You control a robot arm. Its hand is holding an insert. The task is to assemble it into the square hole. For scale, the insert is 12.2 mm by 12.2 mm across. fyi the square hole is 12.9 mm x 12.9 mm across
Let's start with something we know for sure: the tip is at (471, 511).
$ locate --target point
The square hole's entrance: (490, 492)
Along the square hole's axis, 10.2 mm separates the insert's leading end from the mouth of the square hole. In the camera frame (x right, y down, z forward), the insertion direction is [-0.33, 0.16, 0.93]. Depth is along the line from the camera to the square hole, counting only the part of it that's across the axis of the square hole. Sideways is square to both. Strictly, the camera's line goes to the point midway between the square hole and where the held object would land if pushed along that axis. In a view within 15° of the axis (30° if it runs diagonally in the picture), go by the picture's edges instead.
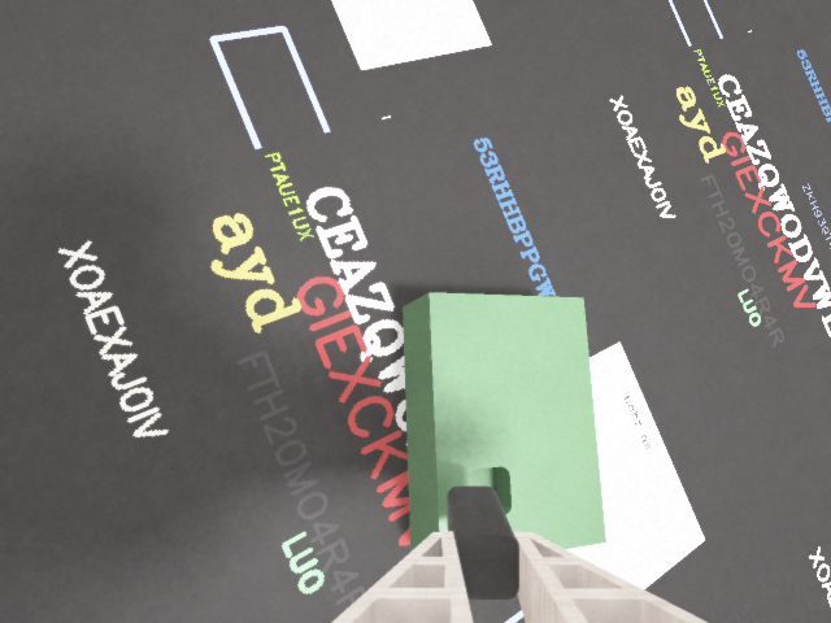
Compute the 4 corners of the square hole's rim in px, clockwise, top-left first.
(467, 469), (509, 465), (512, 514), (470, 519)

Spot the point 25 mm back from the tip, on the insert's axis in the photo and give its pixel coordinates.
(485, 560)

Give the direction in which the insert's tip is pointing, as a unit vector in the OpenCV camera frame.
[0.01, 0.01, 1.00]

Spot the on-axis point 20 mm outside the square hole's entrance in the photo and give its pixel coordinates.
(530, 506)

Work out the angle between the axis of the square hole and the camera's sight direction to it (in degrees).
29 deg

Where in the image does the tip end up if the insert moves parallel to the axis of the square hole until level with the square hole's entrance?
(455, 503)

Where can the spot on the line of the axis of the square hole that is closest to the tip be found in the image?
(509, 499)

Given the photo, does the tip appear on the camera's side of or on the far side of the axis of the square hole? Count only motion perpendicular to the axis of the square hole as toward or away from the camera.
camera's side

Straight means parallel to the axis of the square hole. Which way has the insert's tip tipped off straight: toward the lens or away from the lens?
Away from the lens, by 15°.

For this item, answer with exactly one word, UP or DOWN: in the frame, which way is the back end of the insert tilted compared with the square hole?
DOWN

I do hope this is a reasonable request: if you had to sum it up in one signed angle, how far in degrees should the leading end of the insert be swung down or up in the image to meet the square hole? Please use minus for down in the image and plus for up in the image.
-16°

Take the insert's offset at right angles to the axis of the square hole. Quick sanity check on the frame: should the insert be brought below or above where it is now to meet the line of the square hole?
Above

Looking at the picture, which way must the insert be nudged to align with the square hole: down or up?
Up
